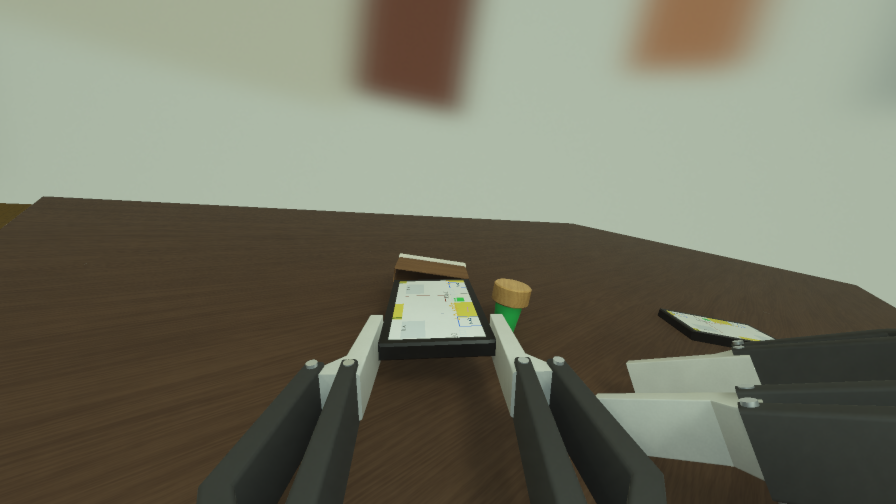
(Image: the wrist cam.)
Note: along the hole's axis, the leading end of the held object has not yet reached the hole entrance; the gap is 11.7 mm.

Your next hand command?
Swing the held object's back end 2.8° left, pivoting on its tip. Twist it 8.8° clockwise, as seen from its back end. Move the held object 0.8 mm left. Then push it straight in.
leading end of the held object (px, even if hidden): (431, 284)
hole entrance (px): (430, 280)
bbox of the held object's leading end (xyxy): [395, 279, 466, 289]
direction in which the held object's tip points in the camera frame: [-0.08, -0.24, 0.97]
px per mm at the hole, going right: 1.1
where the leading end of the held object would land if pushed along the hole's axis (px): (431, 280)
